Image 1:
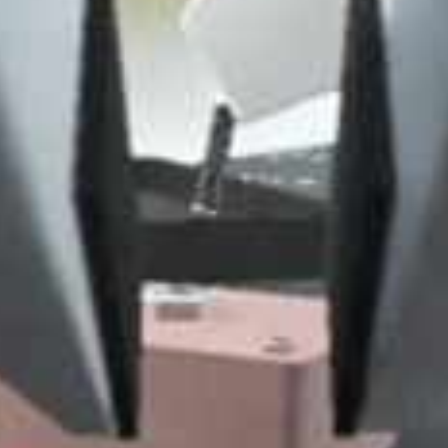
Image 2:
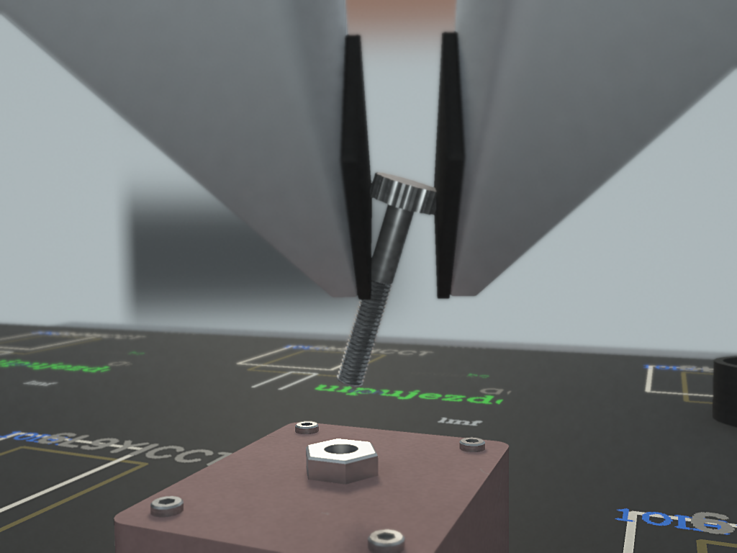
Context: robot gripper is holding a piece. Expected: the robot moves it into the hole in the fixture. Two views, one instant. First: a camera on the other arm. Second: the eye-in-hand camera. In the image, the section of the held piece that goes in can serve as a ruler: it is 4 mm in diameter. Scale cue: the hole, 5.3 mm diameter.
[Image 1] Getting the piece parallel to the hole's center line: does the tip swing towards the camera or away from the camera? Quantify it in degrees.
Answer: away, 16 degrees
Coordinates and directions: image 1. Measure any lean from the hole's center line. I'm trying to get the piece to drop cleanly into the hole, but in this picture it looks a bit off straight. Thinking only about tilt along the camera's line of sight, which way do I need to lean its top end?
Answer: Toward the camera
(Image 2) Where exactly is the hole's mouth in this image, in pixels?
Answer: [341, 448]
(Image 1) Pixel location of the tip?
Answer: [205, 214]
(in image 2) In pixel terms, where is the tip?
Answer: [349, 381]
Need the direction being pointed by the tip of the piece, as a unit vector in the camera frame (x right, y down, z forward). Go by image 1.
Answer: [-0.20, 0.98, -0.02]
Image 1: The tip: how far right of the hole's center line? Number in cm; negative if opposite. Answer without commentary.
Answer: 0.40
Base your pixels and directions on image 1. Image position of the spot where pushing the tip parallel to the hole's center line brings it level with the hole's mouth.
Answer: [204, 289]
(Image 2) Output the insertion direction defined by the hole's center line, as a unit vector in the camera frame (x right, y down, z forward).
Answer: [0.01, 1.00, 0.06]
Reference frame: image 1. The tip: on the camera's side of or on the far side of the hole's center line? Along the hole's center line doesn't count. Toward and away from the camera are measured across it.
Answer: far side
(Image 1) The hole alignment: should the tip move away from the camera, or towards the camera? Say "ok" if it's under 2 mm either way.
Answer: ok
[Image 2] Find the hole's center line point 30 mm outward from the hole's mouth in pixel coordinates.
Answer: [338, 250]
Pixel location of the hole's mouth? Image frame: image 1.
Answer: [176, 290]
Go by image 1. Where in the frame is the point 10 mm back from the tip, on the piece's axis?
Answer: [218, 146]
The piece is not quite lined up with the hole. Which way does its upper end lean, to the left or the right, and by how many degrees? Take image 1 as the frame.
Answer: To the right, 11°
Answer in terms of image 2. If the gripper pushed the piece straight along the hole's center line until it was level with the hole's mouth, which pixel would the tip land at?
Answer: [350, 456]
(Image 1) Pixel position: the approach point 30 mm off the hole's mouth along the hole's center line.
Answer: [178, 79]
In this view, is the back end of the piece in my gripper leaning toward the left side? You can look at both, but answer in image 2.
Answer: No
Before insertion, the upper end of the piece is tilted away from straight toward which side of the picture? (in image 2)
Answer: Right
